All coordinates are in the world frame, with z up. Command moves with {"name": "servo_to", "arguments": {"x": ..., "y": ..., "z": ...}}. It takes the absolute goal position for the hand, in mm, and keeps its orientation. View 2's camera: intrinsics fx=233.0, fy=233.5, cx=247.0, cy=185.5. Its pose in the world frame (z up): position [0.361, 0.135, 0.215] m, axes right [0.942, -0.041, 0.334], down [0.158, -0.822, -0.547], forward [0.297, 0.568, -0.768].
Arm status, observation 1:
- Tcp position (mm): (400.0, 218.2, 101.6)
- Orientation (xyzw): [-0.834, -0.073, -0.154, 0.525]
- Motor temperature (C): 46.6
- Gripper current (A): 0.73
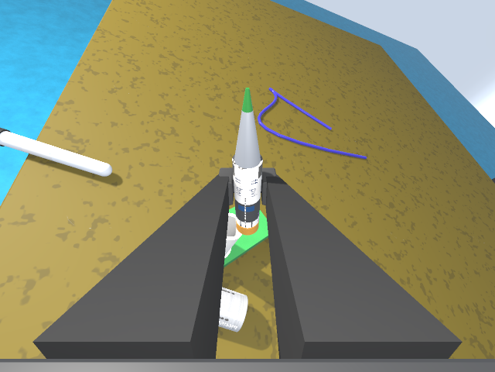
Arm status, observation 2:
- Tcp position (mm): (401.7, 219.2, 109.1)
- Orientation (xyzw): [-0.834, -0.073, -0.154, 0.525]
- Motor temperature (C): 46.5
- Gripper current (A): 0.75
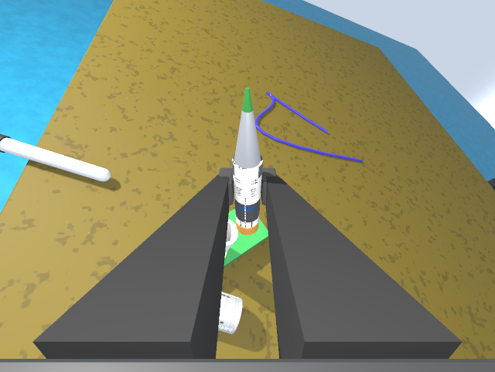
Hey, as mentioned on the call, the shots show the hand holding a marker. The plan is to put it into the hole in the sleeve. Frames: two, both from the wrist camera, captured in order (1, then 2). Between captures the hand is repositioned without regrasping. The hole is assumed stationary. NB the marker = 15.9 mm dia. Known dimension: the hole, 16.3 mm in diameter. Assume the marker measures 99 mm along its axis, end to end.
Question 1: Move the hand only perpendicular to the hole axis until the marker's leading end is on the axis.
{"name": "servo_to", "arguments": {"x": 388.3, "y": 219.5, "z": 109.1}}
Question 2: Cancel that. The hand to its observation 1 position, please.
{"name": "servo_to", "arguments": {"x": 400.0, "y": 218.2, "z": 101.6}}
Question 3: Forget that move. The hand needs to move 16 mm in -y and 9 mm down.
{"name": "servo_to", "arguments": {"x": 401.7, "y": 203.2, "z": 100.1}}
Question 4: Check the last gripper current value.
0.75 A
